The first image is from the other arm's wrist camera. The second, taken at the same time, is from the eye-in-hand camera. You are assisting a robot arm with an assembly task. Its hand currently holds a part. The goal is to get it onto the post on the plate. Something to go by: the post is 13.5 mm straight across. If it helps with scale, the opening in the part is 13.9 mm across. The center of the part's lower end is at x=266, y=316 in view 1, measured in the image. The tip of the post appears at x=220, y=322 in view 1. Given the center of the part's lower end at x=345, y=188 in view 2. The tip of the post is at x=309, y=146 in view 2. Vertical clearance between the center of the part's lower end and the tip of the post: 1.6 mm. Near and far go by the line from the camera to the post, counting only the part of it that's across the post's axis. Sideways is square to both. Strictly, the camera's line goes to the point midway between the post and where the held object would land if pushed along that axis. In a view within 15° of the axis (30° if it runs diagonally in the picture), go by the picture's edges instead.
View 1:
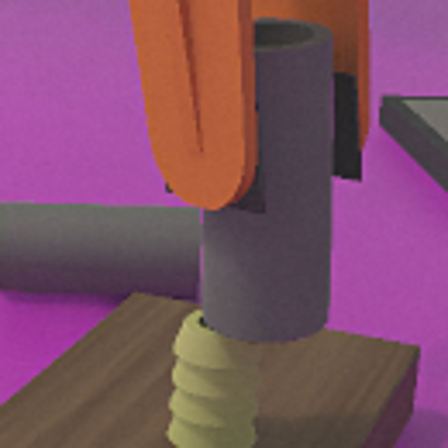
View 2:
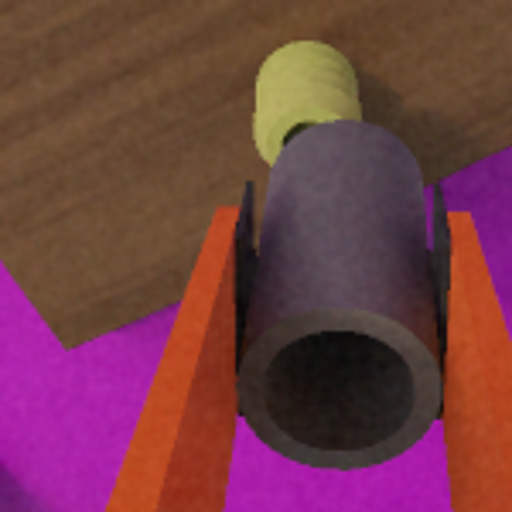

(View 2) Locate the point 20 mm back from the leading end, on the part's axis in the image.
x=343, y=273
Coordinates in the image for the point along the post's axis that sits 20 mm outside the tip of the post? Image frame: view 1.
x=228, y=190
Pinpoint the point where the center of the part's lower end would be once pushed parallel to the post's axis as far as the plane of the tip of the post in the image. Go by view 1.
x=265, y=326
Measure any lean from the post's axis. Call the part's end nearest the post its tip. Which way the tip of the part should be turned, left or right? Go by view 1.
It should be turned to the left.
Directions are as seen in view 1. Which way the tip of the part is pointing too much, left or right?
It points too much to the right.
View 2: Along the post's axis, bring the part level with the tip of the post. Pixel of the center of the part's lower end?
x=345, y=182
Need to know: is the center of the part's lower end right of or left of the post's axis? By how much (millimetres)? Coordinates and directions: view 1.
6.6 mm right
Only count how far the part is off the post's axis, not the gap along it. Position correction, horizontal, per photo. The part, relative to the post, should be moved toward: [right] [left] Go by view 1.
Left
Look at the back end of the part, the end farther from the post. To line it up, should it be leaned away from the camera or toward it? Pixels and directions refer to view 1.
Away
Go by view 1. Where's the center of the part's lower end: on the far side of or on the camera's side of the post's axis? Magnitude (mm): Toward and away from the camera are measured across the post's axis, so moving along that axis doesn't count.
0.5 mm to the camera's side
